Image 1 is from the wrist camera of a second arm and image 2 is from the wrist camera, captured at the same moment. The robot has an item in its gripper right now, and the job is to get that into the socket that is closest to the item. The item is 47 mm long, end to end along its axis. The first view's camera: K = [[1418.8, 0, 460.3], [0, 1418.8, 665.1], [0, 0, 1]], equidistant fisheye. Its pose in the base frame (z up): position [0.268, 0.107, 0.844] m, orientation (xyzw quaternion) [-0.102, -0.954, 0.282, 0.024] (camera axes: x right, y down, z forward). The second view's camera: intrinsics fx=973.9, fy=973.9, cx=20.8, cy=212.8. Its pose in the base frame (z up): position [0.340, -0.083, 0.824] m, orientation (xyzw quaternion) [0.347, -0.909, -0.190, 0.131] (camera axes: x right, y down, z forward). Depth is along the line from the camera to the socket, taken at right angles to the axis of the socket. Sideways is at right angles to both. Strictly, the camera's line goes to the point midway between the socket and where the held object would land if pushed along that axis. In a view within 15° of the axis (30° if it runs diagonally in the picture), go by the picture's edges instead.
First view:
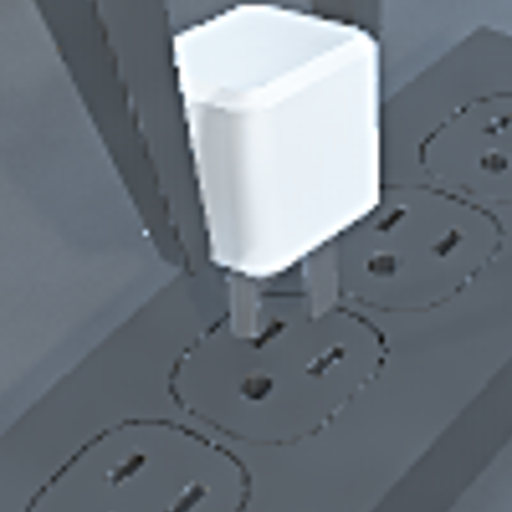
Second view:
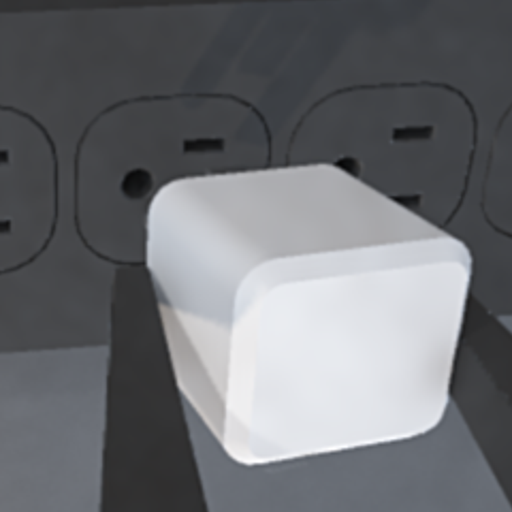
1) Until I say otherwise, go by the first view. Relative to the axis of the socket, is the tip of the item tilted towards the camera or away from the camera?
towards
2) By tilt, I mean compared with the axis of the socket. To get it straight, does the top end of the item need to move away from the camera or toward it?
Toward
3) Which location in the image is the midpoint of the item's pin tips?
(271, 314)
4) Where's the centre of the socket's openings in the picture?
(277, 363)
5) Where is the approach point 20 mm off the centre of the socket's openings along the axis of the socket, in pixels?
(264, 273)
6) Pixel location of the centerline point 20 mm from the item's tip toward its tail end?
(262, 206)
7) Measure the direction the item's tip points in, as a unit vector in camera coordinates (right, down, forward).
[-0.01, 0.66, 0.75]
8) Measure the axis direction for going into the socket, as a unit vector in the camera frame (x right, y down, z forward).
[0.01, 0.54, 0.84]
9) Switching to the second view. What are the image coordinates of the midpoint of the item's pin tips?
(191, 211)
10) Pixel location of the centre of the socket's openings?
(172, 182)
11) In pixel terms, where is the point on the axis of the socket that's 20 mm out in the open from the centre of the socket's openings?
(205, 237)
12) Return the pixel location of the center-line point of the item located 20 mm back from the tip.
(248, 263)
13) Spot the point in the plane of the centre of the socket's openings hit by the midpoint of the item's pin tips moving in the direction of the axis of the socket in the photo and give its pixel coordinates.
(173, 182)
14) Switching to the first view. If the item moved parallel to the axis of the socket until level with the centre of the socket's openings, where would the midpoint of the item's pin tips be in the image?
(278, 363)
